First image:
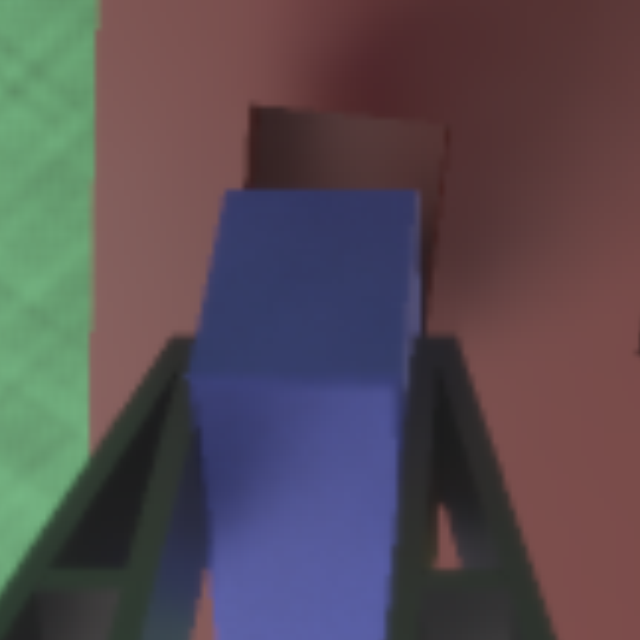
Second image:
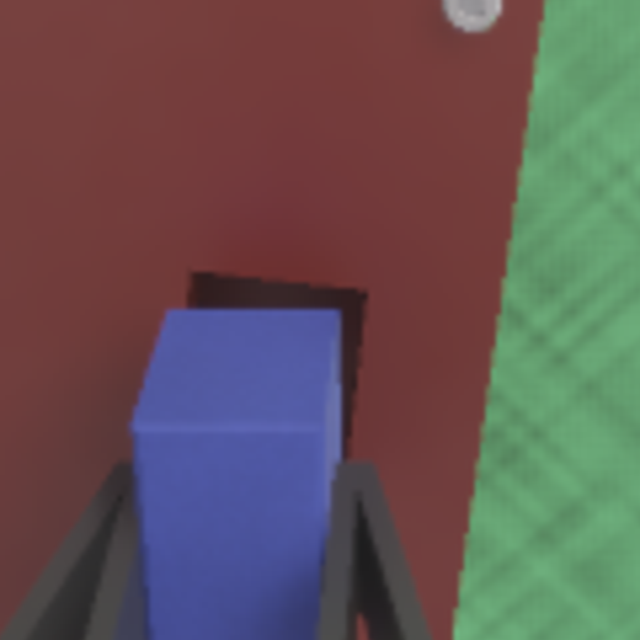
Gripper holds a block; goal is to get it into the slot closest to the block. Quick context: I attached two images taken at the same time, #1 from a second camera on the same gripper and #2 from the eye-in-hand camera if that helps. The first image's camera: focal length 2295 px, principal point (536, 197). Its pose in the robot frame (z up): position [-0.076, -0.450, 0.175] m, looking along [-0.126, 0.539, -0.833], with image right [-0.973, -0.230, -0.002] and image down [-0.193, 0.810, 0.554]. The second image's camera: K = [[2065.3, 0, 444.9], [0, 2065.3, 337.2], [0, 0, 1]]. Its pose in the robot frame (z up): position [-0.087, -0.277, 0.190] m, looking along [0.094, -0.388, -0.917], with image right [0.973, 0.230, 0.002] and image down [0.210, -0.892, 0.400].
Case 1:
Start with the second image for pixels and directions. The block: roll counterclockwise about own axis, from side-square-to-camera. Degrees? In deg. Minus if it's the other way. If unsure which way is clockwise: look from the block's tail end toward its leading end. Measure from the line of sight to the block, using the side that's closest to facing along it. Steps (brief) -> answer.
Across its leading end, its midline runs from (183, 444) to (335, 444)
Square to the camera, that would run from (184, 430) to (334, 458)
So it's rolled about 12° counterclockwise
Answer: 12
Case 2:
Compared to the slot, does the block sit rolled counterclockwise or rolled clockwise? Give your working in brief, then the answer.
Across its leading end, its midline runs from (183, 444) to (335, 444)
Matched to the slot, that would run from (183, 436) to (334, 452)
So it's rolled about 7° counterclockwise
Answer: Counterclockwise
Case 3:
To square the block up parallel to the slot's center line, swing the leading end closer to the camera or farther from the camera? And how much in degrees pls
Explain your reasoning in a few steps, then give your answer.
If it were straight, the block would be seen about 27° from end-on
It's seen about 27° from end-on
Its tail end leans 27 - 27 = 0°
Answer: 0°
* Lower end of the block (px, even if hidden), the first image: (330, 322)
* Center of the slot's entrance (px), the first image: (337, 258)
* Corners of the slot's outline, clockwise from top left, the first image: (249, 104), (451, 125), (418, 399), (231, 381)
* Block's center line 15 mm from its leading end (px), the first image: (313, 460)
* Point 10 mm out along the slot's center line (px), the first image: (326, 341)
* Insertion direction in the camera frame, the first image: [0.00, -0.55, 0.83]
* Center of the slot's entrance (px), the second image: (265, 420)
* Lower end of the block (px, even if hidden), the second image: (259, 444)
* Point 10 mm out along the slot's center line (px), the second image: (255, 476)
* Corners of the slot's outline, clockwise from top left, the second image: (189, 270), (367, 290), (336, 560), (167, 542)
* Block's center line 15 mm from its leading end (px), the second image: (242, 536)
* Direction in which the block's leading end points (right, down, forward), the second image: [0.00, -0.39, 0.92]
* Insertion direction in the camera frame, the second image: [0.00, -0.40, 0.92]
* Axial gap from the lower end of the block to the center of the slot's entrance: 6.5 mm
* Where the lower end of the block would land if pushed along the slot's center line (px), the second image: (265, 409)
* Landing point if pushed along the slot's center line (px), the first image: (336, 269)
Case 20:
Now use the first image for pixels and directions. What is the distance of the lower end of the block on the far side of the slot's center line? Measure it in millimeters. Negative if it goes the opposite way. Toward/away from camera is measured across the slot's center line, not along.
1.0
